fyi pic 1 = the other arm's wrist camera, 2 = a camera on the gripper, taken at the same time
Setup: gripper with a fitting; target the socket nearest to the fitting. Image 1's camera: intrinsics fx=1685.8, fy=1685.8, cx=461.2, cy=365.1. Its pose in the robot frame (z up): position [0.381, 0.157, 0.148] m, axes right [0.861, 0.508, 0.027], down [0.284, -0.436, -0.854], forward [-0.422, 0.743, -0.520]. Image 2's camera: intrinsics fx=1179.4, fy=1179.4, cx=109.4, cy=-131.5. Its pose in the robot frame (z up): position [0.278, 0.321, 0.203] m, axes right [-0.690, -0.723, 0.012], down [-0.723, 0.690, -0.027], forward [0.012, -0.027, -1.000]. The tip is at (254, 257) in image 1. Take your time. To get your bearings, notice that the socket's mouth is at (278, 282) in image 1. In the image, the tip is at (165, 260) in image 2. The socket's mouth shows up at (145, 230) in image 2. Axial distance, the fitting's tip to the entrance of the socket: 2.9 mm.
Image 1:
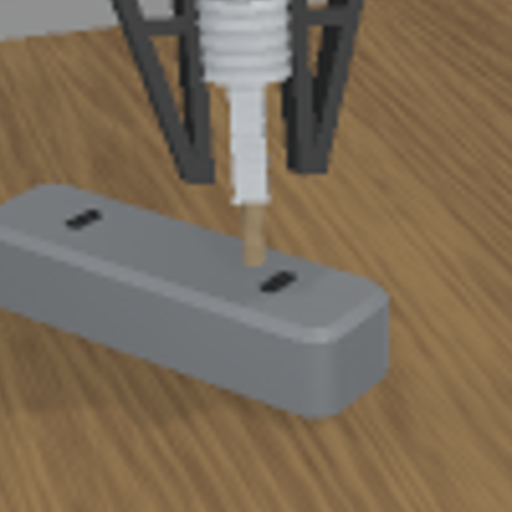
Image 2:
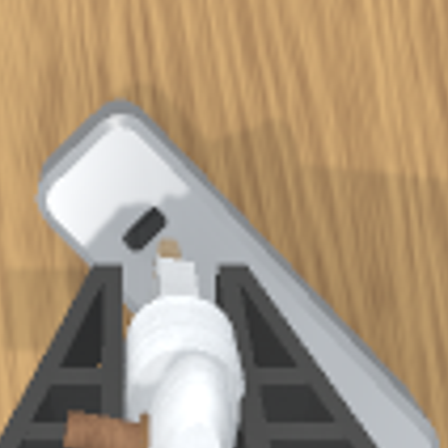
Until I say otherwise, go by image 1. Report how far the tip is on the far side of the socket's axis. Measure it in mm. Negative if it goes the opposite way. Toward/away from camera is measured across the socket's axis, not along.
3.3
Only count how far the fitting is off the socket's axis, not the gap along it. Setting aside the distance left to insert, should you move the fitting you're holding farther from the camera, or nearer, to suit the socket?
Nearer
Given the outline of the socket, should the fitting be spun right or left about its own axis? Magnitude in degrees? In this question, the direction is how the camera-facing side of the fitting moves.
36 degrees left
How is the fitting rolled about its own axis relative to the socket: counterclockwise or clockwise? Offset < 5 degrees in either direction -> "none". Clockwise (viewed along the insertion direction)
counterclockwise
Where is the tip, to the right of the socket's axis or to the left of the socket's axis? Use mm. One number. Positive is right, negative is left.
-3.6
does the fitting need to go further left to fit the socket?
no
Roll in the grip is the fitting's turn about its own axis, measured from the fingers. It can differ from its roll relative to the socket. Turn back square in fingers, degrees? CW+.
-10°
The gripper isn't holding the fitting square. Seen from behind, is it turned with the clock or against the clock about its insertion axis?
It's turned with the clock.
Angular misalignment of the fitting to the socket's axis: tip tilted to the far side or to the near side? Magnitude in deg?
6 degrees to the near side
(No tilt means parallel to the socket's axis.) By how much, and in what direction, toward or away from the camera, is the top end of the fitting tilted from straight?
6° away from the camera
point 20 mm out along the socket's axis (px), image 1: (274, 170)
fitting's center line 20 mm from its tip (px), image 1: (249, 140)
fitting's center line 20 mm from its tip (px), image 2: (172, 320)
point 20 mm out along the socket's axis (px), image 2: (151, 269)
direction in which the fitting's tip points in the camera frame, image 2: [0.00, -0.08, 1.00]
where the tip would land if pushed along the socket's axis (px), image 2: (164, 254)
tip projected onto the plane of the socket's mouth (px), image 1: (255, 273)
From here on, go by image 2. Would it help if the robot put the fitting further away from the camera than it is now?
No
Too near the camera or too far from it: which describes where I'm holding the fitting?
Too far from it.
